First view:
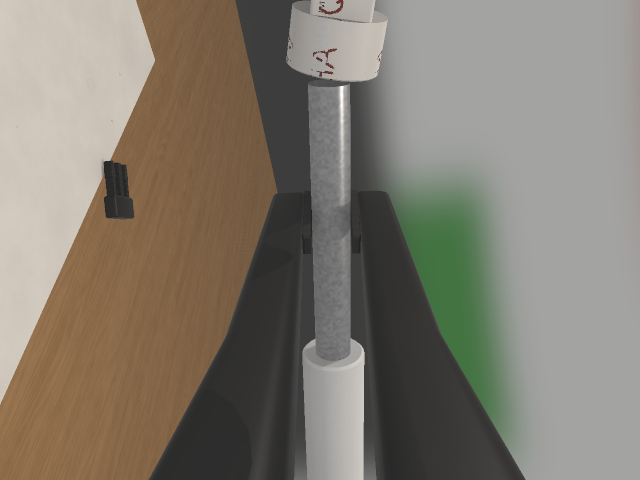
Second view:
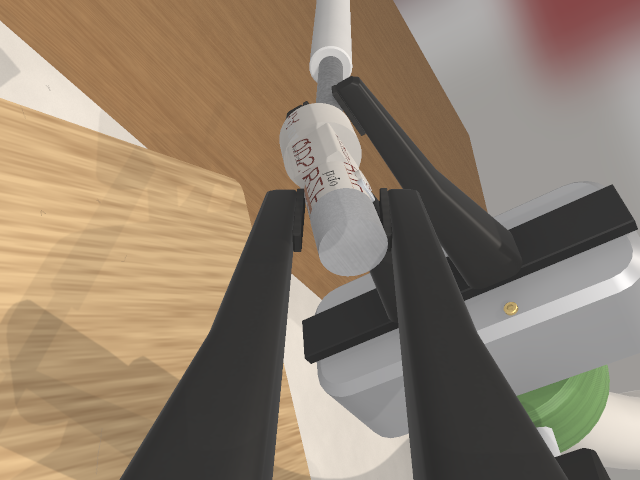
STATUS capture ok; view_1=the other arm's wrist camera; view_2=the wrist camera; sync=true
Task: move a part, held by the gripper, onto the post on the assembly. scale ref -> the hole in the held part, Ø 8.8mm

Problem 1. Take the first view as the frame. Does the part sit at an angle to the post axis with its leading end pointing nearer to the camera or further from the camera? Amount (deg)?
Further, 5.4 degrees
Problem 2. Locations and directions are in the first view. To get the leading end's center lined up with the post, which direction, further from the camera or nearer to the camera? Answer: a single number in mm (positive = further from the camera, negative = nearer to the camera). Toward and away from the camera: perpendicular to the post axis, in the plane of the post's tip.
-6.5
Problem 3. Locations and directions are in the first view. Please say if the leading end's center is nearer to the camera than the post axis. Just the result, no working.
No
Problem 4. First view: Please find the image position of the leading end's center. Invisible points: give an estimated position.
[332, 67]
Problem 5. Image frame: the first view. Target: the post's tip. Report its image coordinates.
[329, 82]
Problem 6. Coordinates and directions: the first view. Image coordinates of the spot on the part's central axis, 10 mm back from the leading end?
[339, 16]
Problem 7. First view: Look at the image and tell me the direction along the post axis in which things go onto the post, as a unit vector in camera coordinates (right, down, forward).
[0.02, 0.91, 0.42]
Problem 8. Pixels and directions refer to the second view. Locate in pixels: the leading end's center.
[316, 137]
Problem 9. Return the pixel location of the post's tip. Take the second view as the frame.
[327, 155]
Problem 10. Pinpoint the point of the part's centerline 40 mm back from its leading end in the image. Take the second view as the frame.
[345, 226]
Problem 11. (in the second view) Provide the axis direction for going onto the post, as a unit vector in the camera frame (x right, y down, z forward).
[0.03, -0.58, 0.81]
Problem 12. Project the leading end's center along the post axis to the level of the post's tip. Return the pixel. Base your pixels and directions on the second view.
[316, 134]
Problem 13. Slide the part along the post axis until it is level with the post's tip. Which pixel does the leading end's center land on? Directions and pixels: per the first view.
[332, 76]
